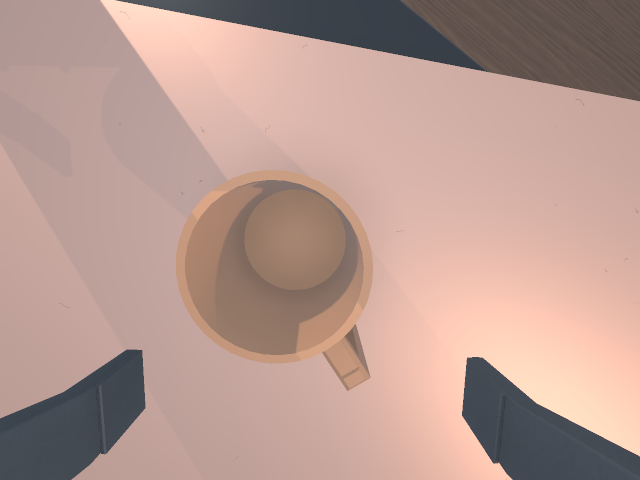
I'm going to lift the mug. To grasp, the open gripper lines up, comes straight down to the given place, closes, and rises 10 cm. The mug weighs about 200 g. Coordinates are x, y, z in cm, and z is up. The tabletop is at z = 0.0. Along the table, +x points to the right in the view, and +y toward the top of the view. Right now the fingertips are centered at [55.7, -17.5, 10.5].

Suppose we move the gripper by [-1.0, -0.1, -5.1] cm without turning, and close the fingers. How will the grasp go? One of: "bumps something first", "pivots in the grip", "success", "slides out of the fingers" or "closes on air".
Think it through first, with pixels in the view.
Open fingertips: [184, 323] and [398, 327]
Their height above the table: 5.4 cm
Way in: clear.
The fingers overlap it by 3.7 cm from their tips.
Width at the pads: 5.8 cm
Once gripped, the pads press on it head-on.
Weight: about 200 g
Center of mass: [295, 258], 2.9 cm horizontally from the middle of where it's gripped
The pads can hold that.
Answer: success

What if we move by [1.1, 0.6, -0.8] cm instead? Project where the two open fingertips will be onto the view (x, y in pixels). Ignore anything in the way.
[185, 351] and [485, 358]

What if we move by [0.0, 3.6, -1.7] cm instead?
[163, 264] and [449, 270]
